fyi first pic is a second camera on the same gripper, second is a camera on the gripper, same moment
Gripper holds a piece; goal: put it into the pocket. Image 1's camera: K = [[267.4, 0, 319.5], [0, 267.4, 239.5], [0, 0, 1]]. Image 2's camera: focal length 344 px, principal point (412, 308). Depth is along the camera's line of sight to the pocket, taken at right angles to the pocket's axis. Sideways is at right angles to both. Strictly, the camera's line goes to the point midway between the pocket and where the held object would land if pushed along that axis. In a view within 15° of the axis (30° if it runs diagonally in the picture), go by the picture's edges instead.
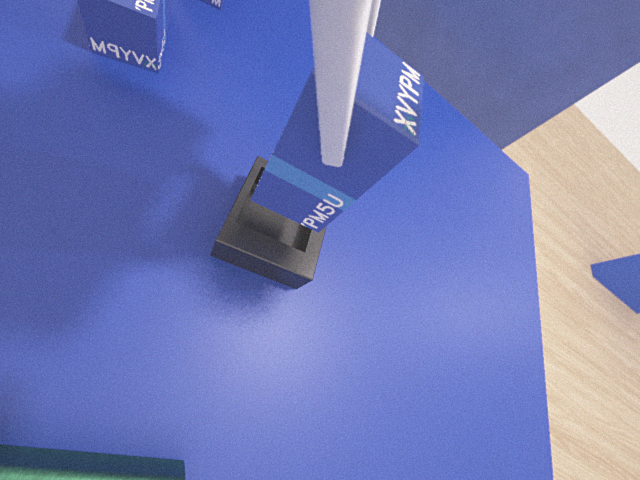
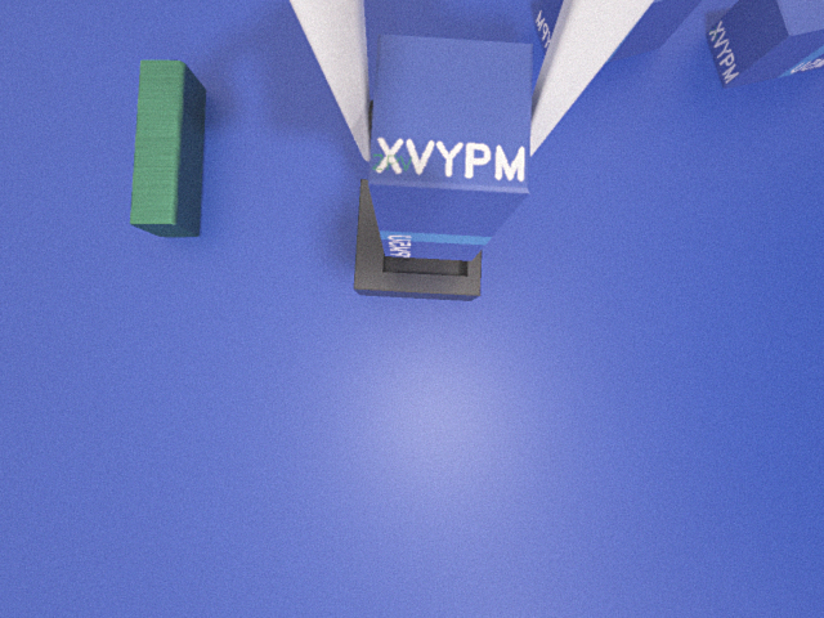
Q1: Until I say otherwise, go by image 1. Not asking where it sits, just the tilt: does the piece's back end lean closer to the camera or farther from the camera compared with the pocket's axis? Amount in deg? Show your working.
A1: If it were straight, the piece would be seen about 39° from end-on
It's seen about 39° from end-on
Its back end leans 39 - 39 = 0°
So: 0°
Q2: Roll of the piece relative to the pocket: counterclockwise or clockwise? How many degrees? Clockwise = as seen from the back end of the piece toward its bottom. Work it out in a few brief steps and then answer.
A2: Across its bottom, its midline runs from (264, 173) to (324, 204)
Matched to the pocket, that would run from (264, 173) to (324, 204)
So it's rolled about 0°
So: 0°
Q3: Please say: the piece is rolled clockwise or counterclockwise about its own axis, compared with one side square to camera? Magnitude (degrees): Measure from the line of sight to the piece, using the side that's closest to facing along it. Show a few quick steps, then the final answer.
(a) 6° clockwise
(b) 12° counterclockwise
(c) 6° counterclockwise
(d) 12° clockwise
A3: Across its bottom, its midline runs from (264, 173) to (324, 204)
Square to the camera, that would run from (267, 168) to (322, 209)
So it's rolled about 12° counterclockwise
So: b
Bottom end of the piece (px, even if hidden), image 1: (295, 189)
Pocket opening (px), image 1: (282, 208)
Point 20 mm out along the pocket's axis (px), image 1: (293, 193)
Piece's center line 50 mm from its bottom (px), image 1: (337, 131)
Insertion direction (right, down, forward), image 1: [-0.44, 0.36, 0.82]
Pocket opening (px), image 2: (427, 232)
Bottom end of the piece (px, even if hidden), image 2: (430, 217)
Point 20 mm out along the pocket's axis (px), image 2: (429, 220)
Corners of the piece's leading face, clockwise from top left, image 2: (392, 175), (472, 180), (469, 259), (387, 254)
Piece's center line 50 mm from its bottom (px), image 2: (441, 166)
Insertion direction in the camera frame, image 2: [-0.02, 0.09, 1.00]
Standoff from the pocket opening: 23.8 mm
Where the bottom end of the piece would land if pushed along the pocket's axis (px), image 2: (427, 232)
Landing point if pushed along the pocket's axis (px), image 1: (282, 208)
